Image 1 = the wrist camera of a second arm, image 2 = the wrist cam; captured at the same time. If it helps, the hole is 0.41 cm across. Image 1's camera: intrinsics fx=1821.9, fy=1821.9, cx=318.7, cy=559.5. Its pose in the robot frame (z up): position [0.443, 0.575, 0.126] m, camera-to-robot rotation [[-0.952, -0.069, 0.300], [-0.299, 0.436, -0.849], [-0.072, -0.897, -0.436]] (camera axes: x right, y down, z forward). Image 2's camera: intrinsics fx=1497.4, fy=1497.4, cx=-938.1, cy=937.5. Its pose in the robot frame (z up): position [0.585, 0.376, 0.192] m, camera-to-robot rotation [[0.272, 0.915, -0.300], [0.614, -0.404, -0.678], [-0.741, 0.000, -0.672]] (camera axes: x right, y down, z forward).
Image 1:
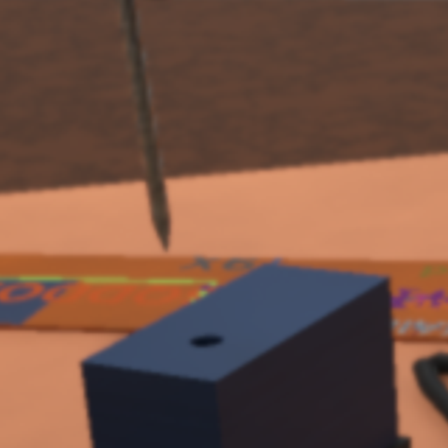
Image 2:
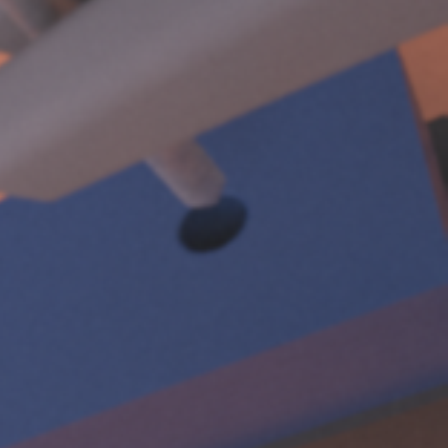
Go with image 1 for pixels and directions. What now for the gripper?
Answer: Swing the held component's top 3° right and 3° toward the camera, pivoting on its bottom. Shift the held component 3.7 mm right and 0.7 mm toward the camera. Then guide it straight in.
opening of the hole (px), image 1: [206, 340]
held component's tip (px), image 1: [166, 251]
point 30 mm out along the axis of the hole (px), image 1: [181, 98]
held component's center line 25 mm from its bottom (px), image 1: [132, 42]
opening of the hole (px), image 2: [212, 222]
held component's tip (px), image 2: [214, 201]
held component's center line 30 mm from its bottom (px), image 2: [93, 61]
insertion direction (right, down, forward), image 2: [0.74, 0.00, 0.67]
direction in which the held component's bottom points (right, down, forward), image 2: [0.74, -0.07, 0.67]
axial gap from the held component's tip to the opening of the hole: 11.6 mm
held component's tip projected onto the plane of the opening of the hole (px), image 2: [249, 253]
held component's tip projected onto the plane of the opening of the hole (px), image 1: [176, 342]
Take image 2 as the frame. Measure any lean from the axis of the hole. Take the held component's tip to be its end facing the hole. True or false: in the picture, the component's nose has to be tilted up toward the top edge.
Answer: False
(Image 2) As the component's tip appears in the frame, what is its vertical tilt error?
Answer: Tip tilted up
